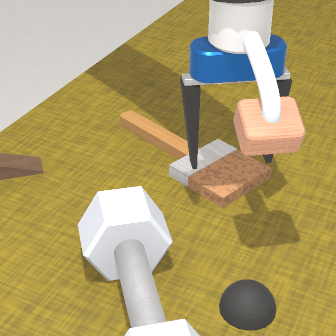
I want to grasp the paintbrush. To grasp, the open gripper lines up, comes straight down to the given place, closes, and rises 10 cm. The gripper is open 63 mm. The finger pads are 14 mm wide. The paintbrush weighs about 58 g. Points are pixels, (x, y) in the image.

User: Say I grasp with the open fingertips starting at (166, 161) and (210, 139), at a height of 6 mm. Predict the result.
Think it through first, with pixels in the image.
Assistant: Way in: clear.
The fingers overlap it by 6 mm from their tips.
Width at the pads: 17 mm
Once gripped, the pads press on it head-on.
Weight: about 58 g
Center of mass: (198, 159), 19 mm horizontally from the middle of where it's gripped
The pads can hold that.
Answer: It's held firmly, and lifts cleanly.
